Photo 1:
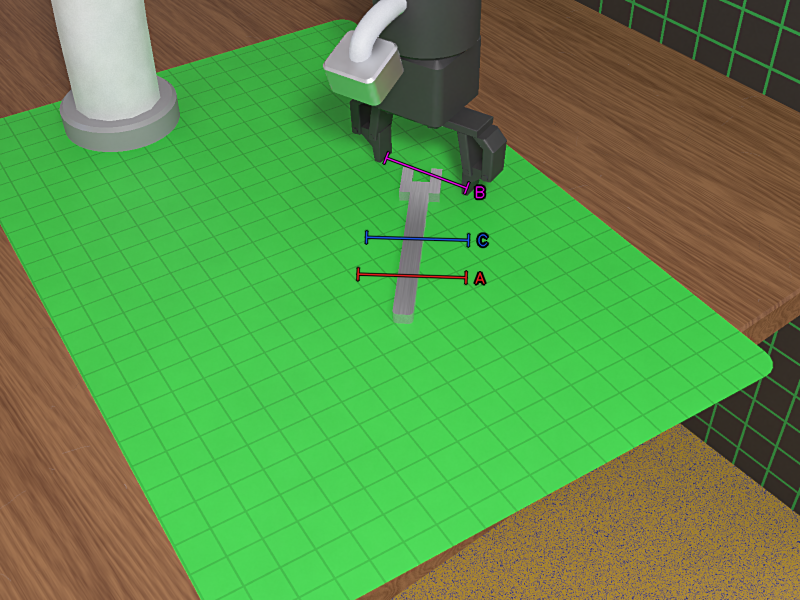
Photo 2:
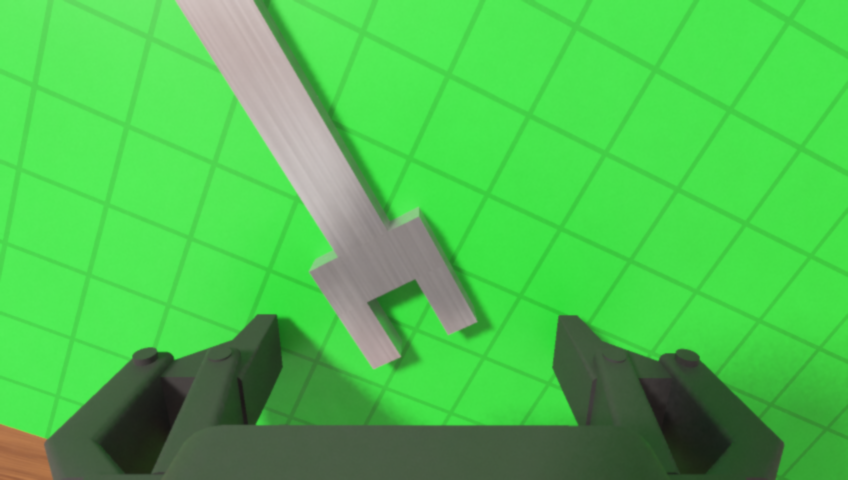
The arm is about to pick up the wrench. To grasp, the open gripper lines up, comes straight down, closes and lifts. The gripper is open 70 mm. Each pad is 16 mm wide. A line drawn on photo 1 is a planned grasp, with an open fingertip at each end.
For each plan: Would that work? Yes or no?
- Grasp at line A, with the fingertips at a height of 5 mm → Yes
